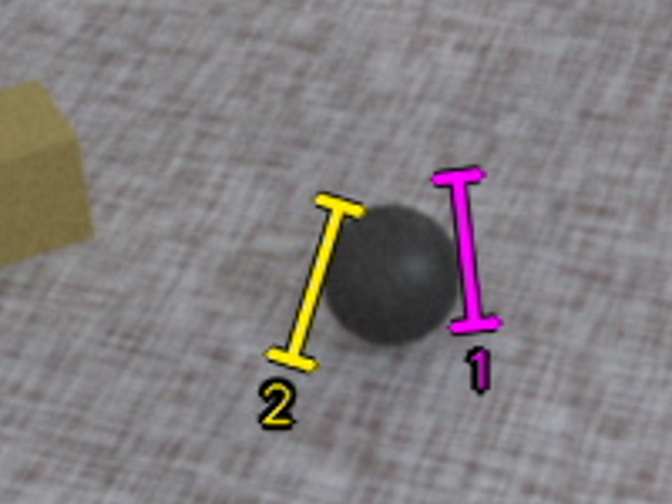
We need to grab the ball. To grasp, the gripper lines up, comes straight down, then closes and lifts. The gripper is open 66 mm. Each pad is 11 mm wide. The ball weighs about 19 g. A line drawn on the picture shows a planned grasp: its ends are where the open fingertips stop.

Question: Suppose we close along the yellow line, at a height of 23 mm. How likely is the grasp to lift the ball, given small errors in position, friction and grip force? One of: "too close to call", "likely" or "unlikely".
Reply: unlikely
